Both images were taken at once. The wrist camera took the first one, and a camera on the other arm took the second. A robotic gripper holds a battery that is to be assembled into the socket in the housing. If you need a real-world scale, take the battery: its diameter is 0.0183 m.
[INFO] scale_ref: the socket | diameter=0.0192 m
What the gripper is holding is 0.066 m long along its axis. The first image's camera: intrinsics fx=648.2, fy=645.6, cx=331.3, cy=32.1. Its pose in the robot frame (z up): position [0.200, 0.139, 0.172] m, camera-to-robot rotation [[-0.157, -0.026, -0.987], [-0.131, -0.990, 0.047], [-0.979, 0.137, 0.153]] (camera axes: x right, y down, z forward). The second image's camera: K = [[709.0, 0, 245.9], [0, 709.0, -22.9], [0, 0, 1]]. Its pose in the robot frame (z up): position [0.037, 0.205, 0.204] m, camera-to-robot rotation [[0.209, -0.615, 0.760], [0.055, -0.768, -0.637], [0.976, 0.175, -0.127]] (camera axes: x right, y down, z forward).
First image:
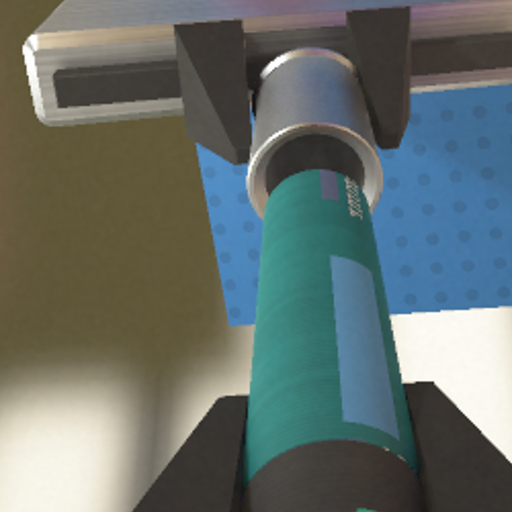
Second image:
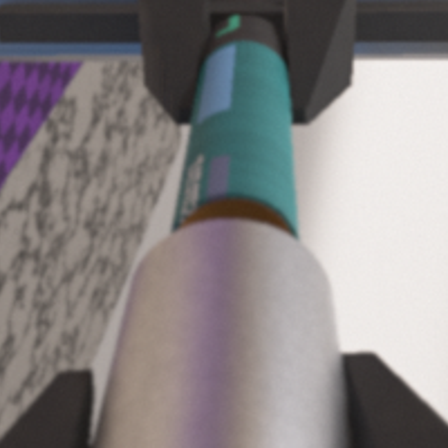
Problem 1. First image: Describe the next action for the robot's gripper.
It's lined up and straight, so slide it straight in.
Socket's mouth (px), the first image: [315, 184]
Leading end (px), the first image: [317, 214]
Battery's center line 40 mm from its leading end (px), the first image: [327, 414]
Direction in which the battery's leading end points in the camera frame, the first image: [-0.05, -0.31, 0.95]
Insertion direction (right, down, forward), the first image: [-0.05, -0.31, 0.95]
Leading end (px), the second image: [234, 249]
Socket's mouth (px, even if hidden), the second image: [231, 303]
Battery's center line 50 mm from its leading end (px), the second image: [243, 82]
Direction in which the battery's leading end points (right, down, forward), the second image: [-0.02, 0.32, -0.95]
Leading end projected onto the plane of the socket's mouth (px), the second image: [231, 303]
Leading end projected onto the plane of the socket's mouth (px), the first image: [315, 184]
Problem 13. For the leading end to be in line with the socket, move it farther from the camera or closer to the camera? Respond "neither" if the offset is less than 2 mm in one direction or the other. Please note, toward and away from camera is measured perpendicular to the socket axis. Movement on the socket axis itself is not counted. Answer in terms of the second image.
neither
